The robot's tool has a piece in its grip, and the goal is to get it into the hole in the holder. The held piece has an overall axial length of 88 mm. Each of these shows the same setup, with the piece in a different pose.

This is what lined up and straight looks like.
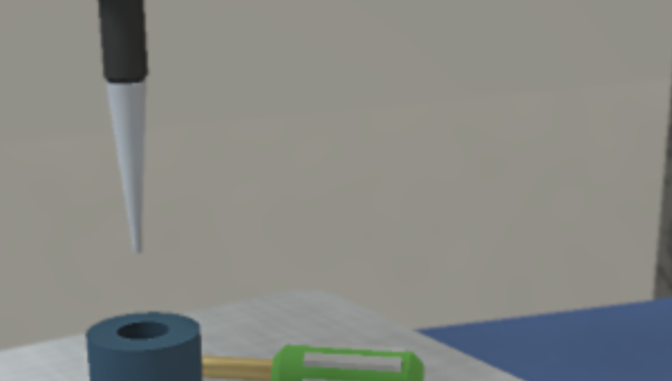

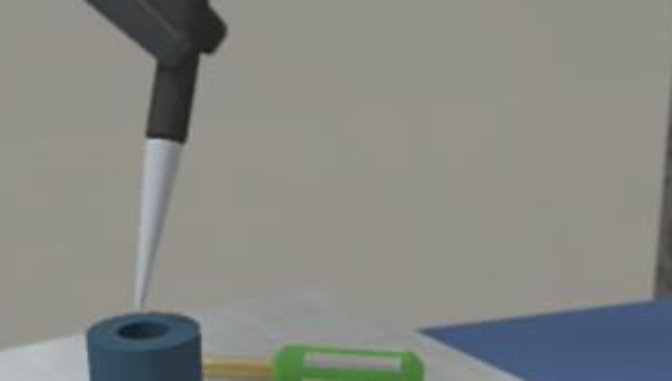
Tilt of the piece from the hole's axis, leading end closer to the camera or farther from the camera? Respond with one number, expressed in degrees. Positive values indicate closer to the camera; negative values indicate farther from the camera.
21.1

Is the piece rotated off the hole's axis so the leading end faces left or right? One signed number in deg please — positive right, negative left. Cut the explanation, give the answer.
-12.9

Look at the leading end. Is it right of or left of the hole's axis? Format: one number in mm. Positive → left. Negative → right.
0.5

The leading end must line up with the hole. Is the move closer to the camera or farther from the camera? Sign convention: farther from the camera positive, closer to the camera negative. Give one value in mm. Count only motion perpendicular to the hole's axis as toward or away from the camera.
0.8
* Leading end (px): (138, 308)
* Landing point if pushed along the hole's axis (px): (140, 331)

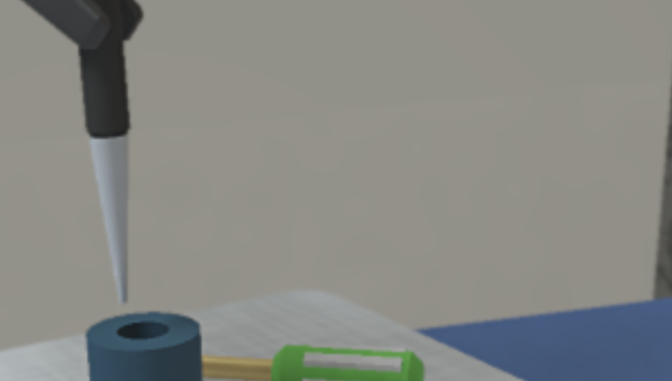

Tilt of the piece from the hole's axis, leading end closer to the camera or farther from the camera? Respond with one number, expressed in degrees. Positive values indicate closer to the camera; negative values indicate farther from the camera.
0.8

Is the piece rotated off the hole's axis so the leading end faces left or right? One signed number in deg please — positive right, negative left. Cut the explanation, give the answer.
0.9

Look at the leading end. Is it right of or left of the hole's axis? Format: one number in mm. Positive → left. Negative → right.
3.5

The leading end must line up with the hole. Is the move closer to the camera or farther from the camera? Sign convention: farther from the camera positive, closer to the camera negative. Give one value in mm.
1.3
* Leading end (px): (123, 302)
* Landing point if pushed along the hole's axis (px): (125, 333)

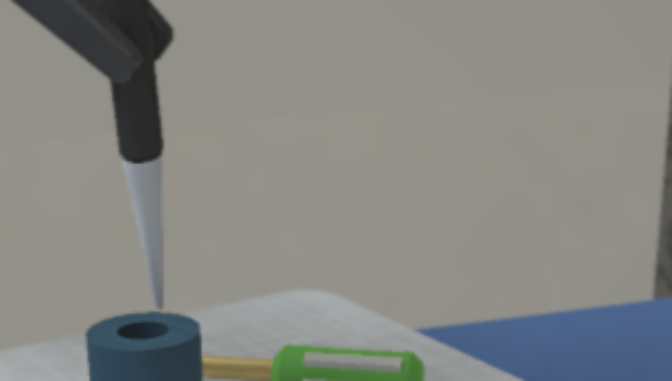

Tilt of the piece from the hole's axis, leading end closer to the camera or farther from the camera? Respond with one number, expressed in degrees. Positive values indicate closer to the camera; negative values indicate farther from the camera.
-11.4

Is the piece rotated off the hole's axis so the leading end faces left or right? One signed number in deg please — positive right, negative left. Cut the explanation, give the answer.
2.9

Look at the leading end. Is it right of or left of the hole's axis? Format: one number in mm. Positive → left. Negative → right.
-3.7

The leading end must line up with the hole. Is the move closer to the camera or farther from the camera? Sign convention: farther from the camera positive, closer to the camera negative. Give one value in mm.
-2.4
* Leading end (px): (160, 307)
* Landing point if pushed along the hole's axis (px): (161, 325)

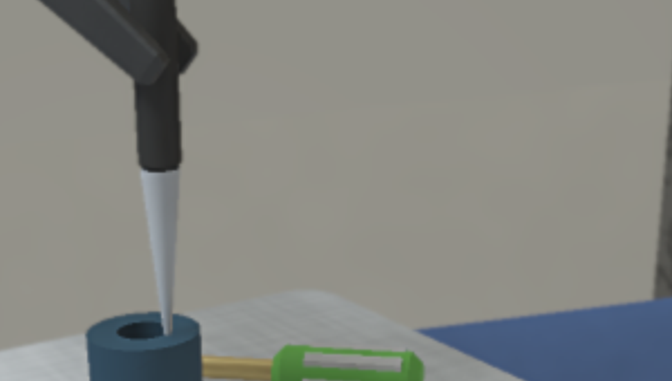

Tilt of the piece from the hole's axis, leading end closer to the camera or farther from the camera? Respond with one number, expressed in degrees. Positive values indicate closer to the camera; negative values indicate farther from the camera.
0.3

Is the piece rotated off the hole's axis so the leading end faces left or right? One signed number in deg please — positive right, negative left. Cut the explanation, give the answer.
-0.7

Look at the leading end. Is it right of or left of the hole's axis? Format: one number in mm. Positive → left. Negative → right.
-4.9

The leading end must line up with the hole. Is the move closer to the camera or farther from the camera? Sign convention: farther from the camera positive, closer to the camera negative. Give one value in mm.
3.4
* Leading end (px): (167, 333)
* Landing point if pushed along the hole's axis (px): (167, 334)

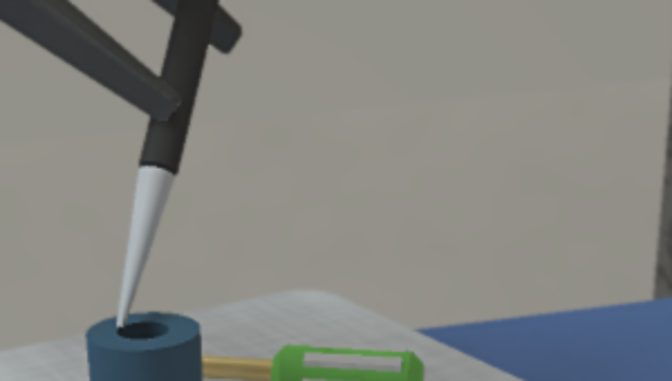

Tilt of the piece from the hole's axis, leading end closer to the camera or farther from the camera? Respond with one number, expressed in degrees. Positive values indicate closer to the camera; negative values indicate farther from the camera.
30.9

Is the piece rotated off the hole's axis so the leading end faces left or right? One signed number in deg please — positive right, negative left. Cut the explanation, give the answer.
-17.1

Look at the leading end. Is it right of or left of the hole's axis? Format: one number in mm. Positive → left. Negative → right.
4.5

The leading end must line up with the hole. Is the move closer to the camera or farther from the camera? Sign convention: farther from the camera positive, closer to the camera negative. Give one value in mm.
-1.2
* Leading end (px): (120, 327)
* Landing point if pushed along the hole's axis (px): (120, 330)

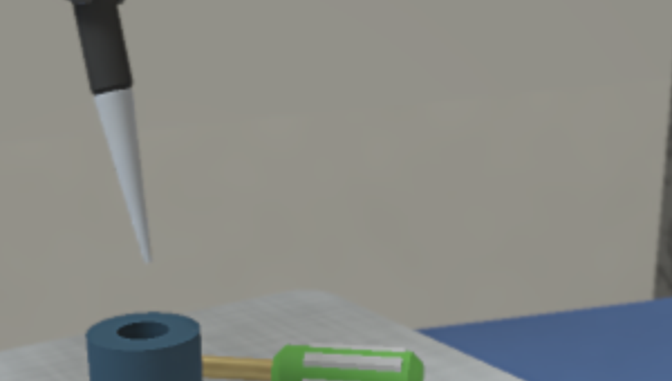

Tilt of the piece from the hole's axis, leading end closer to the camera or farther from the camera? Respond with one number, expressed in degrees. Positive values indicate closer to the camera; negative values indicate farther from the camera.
14.0

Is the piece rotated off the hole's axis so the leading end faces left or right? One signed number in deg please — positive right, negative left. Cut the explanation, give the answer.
8.1

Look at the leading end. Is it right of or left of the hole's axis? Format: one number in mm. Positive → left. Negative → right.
-1.9

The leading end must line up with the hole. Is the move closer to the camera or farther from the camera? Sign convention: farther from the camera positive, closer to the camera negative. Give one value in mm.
1.3
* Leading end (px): (148, 262)
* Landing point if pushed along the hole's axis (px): (153, 332)

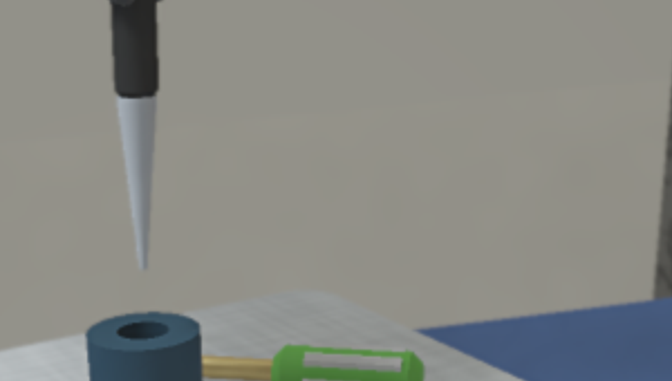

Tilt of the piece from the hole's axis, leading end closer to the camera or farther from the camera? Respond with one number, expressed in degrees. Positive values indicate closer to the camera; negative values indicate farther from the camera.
2.6

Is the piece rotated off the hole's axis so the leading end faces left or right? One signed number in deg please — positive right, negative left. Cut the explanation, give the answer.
-1.5

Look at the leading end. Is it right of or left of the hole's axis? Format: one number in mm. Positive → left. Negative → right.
-0.9

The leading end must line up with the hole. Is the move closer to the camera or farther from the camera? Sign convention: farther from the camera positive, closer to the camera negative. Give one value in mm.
3.2
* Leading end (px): (143, 269)
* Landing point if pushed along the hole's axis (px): (147, 335)
